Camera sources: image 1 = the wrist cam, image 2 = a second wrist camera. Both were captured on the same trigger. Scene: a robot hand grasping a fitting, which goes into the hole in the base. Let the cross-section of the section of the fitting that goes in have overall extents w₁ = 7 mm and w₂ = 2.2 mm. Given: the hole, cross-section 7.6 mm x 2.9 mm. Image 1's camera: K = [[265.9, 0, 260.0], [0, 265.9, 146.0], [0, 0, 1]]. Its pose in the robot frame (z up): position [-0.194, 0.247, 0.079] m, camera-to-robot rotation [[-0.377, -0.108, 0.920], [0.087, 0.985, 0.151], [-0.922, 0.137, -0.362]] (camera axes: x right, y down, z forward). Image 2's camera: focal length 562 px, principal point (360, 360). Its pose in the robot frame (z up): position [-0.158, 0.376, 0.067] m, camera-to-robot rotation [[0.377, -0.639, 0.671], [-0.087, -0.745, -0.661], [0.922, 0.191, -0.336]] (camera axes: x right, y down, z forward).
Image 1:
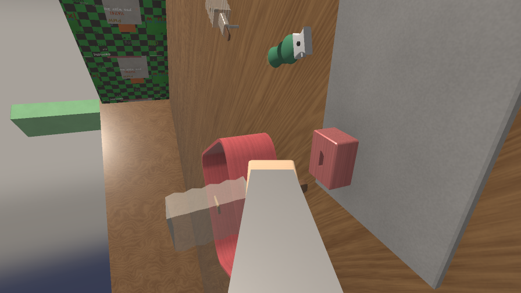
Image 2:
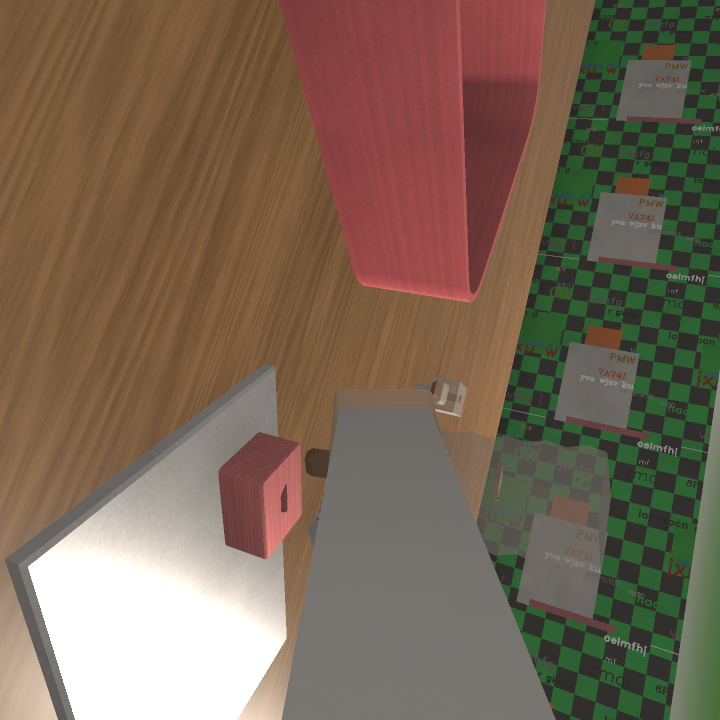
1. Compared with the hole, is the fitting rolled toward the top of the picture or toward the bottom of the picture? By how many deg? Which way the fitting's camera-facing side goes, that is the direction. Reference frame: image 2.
0°
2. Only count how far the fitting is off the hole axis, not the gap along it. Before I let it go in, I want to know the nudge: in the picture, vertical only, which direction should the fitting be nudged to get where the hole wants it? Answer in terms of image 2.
Down
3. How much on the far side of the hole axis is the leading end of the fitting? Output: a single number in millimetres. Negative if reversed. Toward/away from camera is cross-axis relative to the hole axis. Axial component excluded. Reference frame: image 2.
-8.2
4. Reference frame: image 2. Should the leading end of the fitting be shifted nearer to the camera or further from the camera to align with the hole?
Further
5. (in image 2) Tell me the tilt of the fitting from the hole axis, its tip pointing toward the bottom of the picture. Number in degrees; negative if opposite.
6
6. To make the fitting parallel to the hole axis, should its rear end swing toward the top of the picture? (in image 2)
No
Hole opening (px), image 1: (321, 159)
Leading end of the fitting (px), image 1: (306, 186)
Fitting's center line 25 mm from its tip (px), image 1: (252, 201)
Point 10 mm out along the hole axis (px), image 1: (300, 163)
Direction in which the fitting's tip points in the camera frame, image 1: [0.94, -0.20, 0.27]
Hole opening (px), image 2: (284, 500)
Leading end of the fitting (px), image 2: (307, 463)
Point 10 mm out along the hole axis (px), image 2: (324, 513)
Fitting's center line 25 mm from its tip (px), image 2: (423, 481)
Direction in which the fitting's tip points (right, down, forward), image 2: [-0.94, -0.08, 0.33]
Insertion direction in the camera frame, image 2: [-0.92, -0.19, 0.34]
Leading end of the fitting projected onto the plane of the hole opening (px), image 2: (281, 456)
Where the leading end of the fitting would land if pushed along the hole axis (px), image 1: (318, 183)
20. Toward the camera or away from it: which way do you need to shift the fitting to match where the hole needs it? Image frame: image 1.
Toward
